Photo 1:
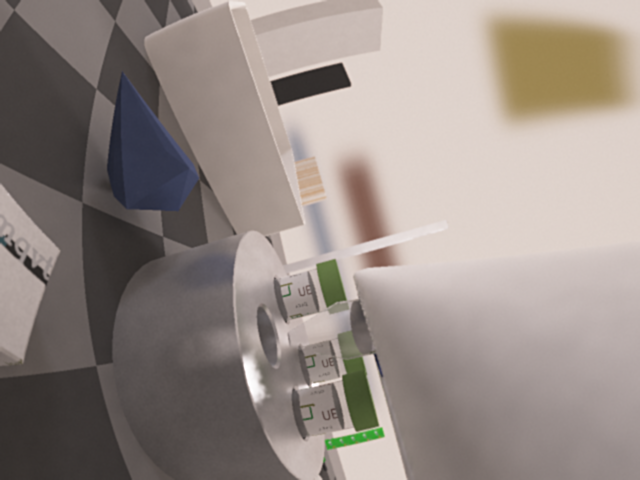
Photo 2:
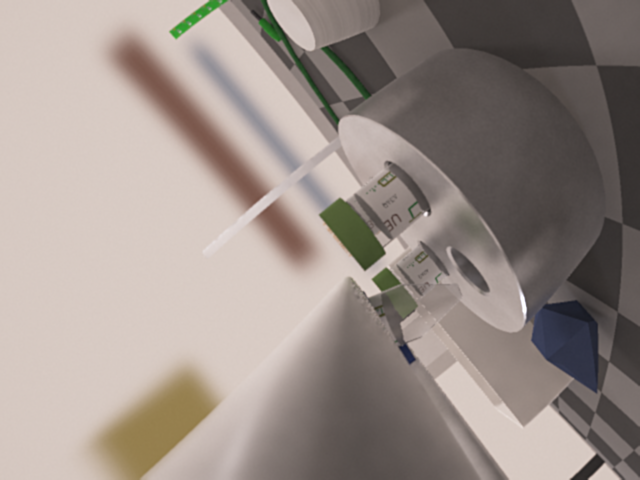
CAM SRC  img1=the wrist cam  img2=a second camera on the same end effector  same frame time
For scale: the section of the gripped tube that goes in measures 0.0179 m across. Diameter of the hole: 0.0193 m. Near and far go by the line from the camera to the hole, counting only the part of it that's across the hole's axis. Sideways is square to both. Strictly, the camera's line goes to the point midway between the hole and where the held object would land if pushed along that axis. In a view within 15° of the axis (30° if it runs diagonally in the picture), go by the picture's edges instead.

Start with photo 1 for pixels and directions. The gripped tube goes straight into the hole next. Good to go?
Not yet. Swing the gripped tube's rear end 5 degrees toward the top of the picture and 20 degrees toward the viewer, pivoting on its tip. Shift the gripped tube 2.4 mm toward the top of the picture and 5.4 mm away from the viewer. Then guide it straight in.

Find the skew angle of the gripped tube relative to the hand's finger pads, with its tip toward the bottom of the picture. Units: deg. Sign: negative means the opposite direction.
-12

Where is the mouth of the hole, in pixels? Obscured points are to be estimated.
(269, 335)

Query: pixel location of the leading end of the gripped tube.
(289, 339)

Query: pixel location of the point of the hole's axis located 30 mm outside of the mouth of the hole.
(363, 312)

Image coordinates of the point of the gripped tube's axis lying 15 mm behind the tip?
(338, 331)

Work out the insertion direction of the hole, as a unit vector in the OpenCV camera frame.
[-0.96, 0.27, 0.03]

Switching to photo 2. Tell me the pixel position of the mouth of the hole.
(468, 272)

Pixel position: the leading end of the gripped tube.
(460, 290)

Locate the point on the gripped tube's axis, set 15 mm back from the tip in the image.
(414, 309)

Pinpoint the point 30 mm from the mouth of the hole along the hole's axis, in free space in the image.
(396, 333)

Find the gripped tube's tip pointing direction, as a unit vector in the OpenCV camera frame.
[0.86, -0.41, -0.30]

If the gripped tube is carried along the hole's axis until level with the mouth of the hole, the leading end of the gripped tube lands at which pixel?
(476, 275)

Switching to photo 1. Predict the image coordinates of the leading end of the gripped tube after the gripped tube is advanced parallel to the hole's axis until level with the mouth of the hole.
(266, 344)
